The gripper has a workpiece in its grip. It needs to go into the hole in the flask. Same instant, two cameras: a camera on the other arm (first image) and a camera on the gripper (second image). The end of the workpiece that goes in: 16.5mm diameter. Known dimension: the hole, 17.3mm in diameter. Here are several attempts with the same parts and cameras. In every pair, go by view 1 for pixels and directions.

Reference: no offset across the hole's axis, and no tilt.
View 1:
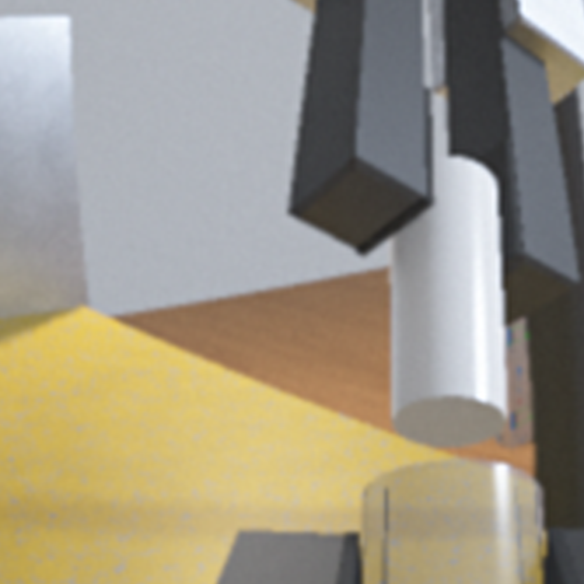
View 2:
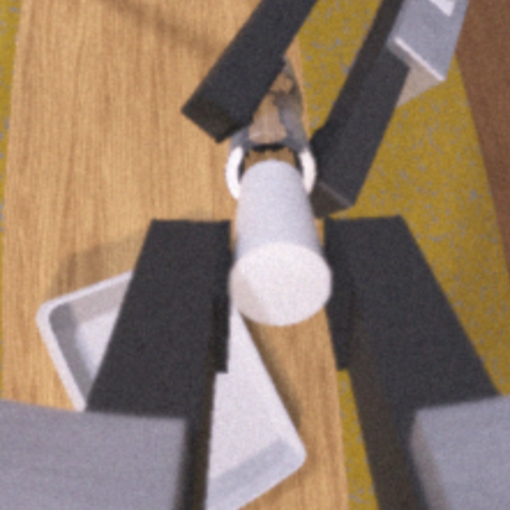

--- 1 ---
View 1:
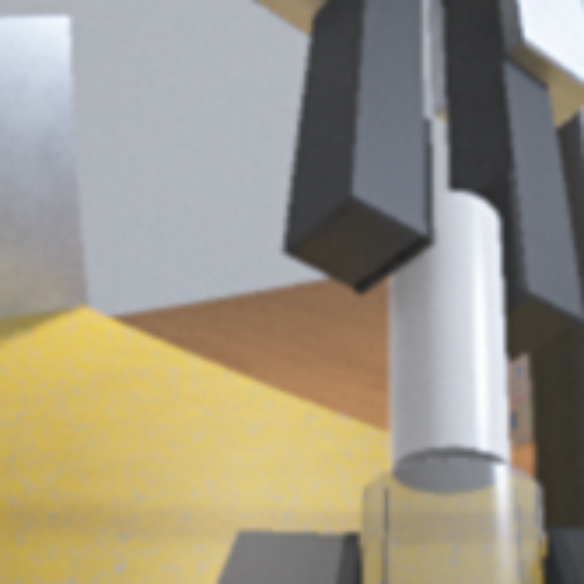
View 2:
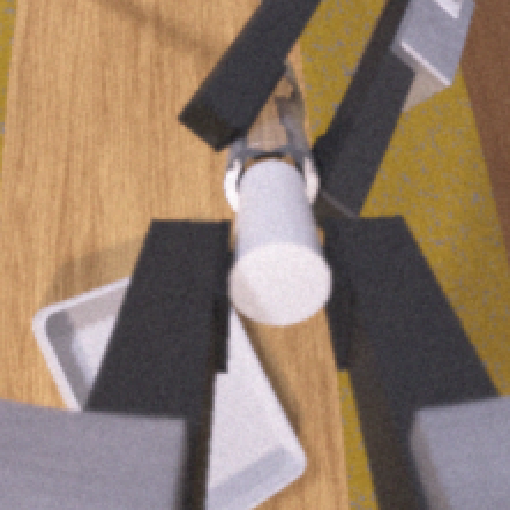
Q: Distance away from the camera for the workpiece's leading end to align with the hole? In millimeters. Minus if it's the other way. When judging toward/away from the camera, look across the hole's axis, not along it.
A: 0.0
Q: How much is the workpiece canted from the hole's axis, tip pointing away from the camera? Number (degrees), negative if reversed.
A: 0
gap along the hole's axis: 3.3 mm

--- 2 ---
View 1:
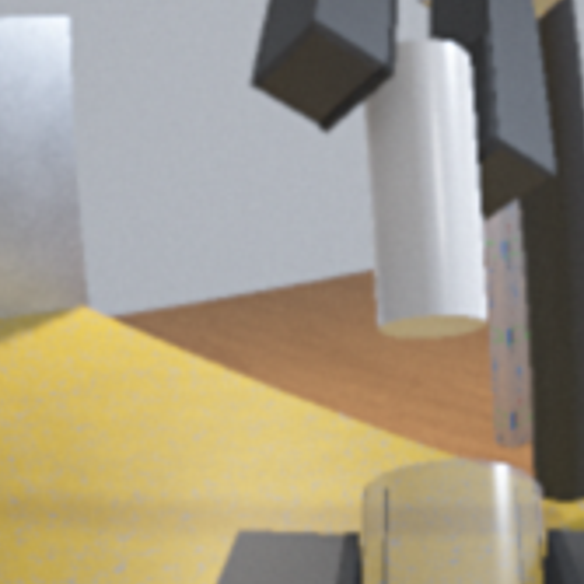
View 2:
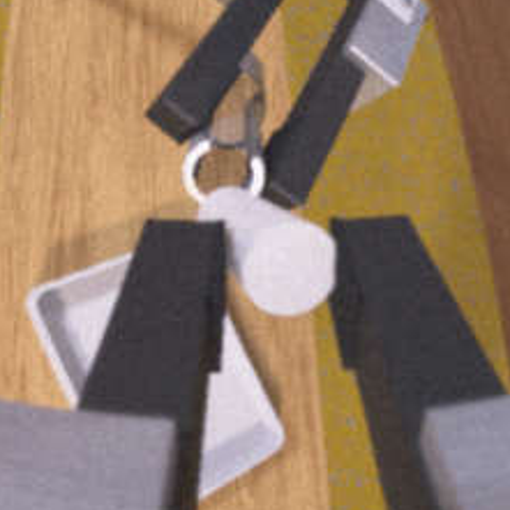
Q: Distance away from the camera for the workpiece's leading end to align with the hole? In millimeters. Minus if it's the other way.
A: 1.7
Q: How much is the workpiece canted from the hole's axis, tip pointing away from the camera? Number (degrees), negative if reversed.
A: 22
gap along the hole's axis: 25.7 mm
